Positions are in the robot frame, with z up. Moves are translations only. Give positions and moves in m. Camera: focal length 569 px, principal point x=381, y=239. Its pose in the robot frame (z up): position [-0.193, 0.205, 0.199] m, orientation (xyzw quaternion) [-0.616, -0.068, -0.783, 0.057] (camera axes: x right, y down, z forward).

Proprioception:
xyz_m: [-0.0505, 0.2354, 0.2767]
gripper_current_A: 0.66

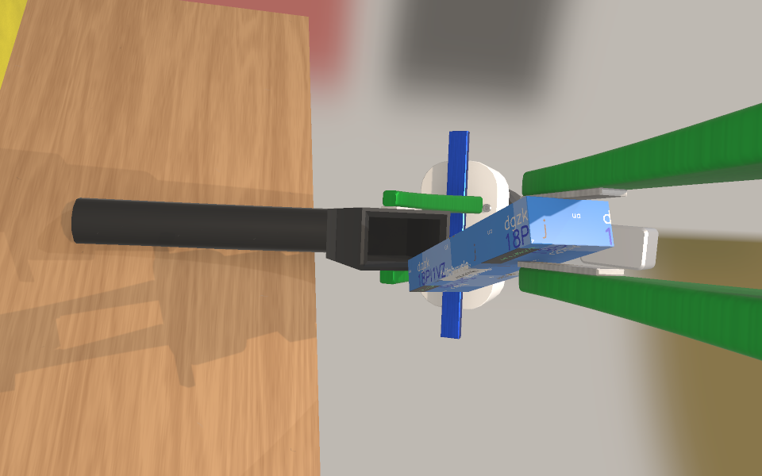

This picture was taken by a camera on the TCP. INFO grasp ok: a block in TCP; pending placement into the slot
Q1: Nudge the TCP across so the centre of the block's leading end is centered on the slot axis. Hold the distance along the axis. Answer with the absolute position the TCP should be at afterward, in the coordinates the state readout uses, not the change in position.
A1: [-0.0542, 0.2483, 0.2642]
